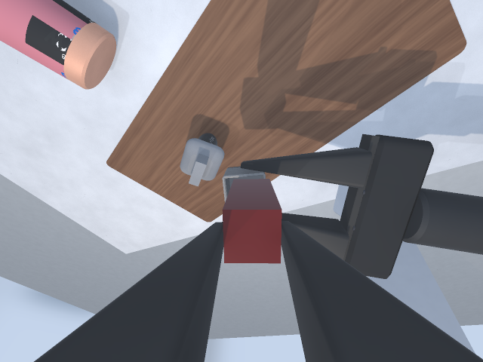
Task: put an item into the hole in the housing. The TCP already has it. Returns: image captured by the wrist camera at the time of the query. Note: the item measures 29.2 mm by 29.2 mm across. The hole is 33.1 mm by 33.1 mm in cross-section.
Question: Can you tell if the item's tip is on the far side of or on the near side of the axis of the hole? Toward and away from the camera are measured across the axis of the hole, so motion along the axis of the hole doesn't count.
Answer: near side
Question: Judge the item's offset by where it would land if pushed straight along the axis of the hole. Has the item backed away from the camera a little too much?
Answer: No
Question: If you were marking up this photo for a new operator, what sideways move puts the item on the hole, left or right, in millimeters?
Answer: Left, 5.5 mm
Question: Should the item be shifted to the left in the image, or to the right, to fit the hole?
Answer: It should be shifted to the left.
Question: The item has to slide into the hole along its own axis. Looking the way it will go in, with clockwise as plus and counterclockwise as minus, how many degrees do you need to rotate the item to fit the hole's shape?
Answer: -4°
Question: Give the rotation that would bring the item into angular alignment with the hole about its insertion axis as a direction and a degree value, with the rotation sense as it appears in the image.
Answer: anticlockwise 4 deg
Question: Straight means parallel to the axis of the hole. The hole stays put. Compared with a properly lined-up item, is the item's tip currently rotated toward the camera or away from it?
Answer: The tip is rotated 3° away from the camera.
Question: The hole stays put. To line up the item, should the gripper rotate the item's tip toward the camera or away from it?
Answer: Rotate the tip 3° toward the camera.
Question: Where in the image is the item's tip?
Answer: x=251, y=196
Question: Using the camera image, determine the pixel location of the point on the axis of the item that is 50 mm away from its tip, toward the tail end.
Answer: x=251, y=218
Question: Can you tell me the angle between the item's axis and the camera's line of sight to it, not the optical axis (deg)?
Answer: 16°
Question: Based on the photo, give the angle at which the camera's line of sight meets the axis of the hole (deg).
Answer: 18°
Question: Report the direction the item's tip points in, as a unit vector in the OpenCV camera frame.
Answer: [0.04, -0.21, 0.98]
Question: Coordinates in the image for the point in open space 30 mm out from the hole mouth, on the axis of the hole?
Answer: x=244, y=207
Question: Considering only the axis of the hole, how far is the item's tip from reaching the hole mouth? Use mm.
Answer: Unclear from this far: about 11 to 33 mm. A closer look would help.
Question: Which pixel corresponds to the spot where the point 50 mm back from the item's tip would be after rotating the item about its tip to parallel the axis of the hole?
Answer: x=252, y=221
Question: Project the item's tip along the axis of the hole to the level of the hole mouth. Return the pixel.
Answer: x=251, y=191
